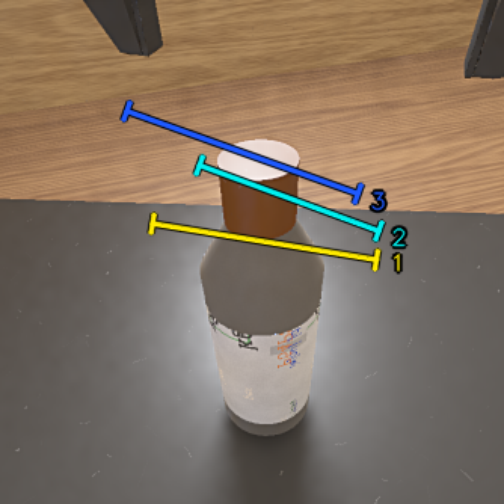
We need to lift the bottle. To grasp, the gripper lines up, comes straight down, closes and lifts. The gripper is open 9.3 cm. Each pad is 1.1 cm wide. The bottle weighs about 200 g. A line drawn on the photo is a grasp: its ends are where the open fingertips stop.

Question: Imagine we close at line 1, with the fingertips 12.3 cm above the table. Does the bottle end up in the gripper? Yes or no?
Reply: Yes
